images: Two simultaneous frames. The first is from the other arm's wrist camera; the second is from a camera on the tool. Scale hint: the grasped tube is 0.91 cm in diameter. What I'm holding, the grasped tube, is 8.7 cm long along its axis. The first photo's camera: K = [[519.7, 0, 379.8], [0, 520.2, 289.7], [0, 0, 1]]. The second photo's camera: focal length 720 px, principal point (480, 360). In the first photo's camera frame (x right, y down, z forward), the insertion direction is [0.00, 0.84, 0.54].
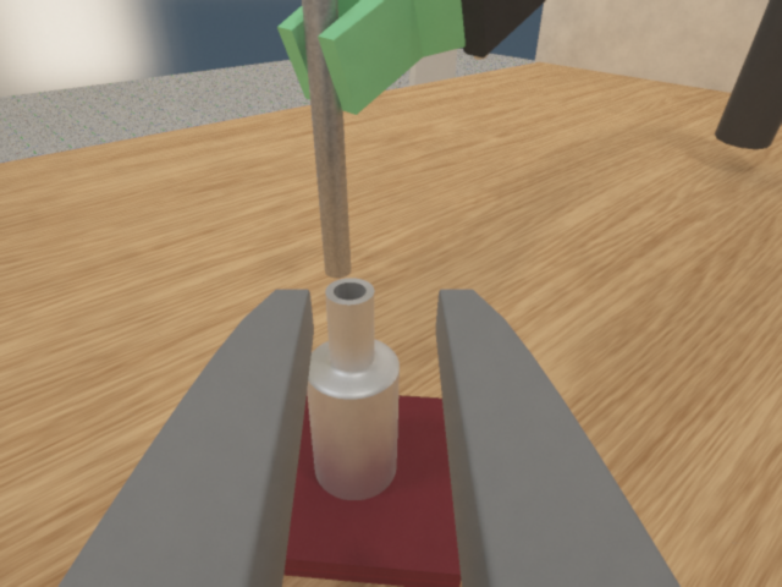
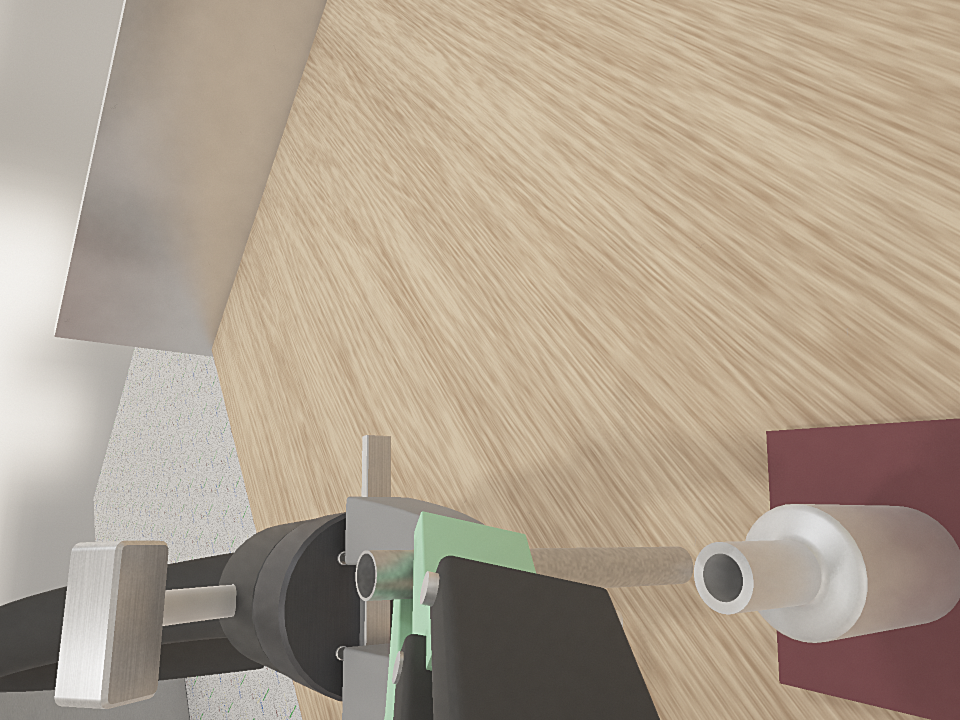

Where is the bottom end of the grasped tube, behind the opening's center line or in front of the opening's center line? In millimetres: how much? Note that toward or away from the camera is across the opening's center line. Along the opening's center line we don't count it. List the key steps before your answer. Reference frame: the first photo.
The first photo: tip at (338, 270), opening at (349, 290)
The second photo: tip at (678, 565), opening at (722, 577)
Let g be the gap along the axis, d the offset away from the first photo's camera, and s the offset to the right in the first photo
s ≈ -3.8 mm
In the first photo it looks 7.0 mm out along the axis: 0.84 g + 0.54 d + 0.01 s = 7.0
In the second photo it looks 9.9 mm out along the axis: 0.59 g - 0.8 d - 0.01 s = 9.9
Solving: g = 11.1 mm, d = -4.2 mm
So: 4.2 mm in front
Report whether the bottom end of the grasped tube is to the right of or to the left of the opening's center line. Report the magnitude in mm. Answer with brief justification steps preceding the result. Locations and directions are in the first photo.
Tip at (338, 270), opening at (349, 290)
Gap along the axis ≈ 11.1 mm
Pushed straight in, it lands at (339, 297)
Its miss has a component of 10.7 px to the left
Scale that way ≈ 2.79 px/mm
Offset = 10.7 / 2.79 = 3.8 mm
So: 3.8 mm left
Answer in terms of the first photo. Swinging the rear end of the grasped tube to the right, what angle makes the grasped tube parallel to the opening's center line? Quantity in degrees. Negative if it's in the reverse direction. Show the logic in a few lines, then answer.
Tip at (338, 270)
50 mm back along its center line: (328, 124)
If it were straight, that would be at (331, 123)
The difference has a component of 2.9 px to the left
At about 3.46 px/mm, that's 2.9 / 3.46 = 0.8 mm
Its rear end leans asin(0.8 / 50) = 1° that way, so its tip points to the right
So: 1
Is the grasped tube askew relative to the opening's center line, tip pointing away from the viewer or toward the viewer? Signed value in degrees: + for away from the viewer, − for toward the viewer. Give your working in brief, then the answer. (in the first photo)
If it were straight, the grasped tube would be seen about 59° from end-on
It's seen about 58° from end-on
Its rear end leans 59 - 58 = 1° toward the viewer, so its tip points away from the viewer
So: 1
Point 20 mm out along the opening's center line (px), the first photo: (348, 241)
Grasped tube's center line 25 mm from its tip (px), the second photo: (606, 567)
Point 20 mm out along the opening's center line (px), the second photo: (670, 581)
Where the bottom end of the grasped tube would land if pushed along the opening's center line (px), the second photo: (706, 563)
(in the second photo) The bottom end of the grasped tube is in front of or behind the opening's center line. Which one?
Behind
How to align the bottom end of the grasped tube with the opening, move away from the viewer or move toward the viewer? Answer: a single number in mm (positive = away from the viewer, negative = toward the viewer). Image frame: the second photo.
-4.2
